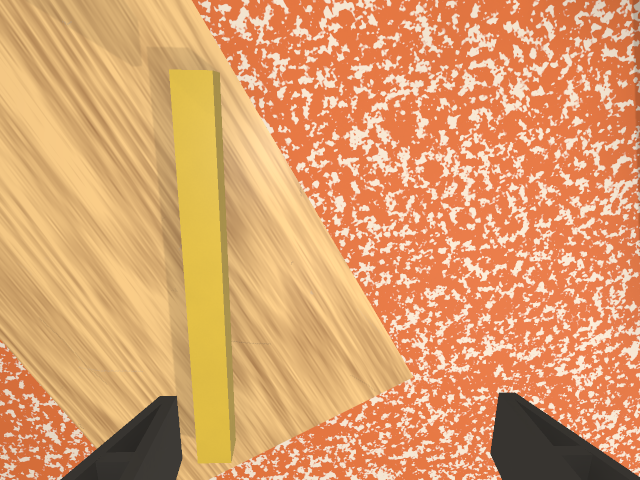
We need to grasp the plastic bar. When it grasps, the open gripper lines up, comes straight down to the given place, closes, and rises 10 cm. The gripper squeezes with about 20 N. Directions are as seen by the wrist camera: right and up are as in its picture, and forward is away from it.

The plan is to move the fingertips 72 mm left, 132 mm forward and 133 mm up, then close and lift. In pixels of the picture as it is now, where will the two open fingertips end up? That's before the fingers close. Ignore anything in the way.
(118, 73) and (265, 74)

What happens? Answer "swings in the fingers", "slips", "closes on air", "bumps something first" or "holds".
holds

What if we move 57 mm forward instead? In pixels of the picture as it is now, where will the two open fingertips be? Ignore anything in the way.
(226, 364) and (436, 363)

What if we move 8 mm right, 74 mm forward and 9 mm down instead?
(256, 374) and (446, 372)

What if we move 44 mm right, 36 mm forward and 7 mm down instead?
(351, 402) and (588, 400)

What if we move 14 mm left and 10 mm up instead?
(121, 384) and (437, 381)
